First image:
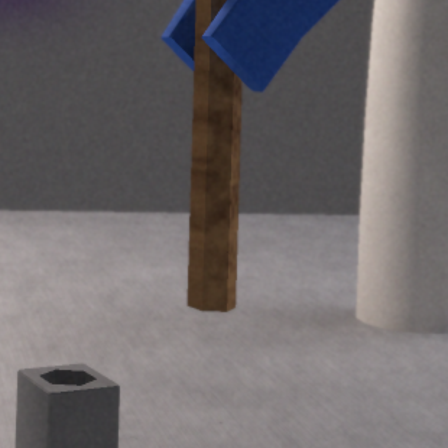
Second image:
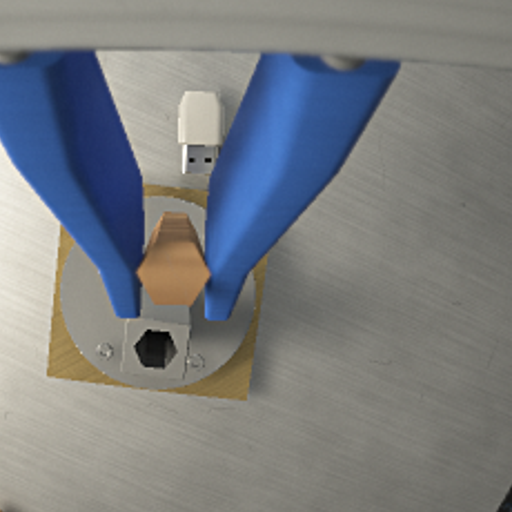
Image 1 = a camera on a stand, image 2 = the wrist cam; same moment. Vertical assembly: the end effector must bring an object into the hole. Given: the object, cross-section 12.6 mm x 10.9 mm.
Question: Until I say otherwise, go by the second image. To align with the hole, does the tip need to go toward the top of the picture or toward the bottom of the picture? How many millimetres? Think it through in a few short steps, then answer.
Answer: Tip at [174, 230], hole at [155, 349]
Gap along the axis ≈ 14.9 mm
Pushed straight in, it lands at [174, 226]
Its miss has a component of 123.2 px toward the top of the picture
Scale that way ≈ 3.12 px/mm
Offset = 123.2 / 3.12 = 39.5 mm
Final answer: 39.5 mm down

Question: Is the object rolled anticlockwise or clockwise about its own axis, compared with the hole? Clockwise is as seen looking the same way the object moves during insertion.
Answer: Anticlockwise
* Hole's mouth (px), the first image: [67, 377]
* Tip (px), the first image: [211, 306]
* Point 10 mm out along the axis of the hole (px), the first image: [69, 336]
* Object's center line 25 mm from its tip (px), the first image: [214, 209]
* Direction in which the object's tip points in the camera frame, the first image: [-0.03, 1.00, -0.02]
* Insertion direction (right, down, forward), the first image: [-0.03, 1.00, -0.02]
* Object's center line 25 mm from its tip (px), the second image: [174, 239]
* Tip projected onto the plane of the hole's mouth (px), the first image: [209, 364]

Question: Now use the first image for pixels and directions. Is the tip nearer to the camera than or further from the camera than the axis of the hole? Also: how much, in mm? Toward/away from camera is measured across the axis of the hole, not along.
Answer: 18.6 mm further

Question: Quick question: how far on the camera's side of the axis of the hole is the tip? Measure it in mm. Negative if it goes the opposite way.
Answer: -18.6
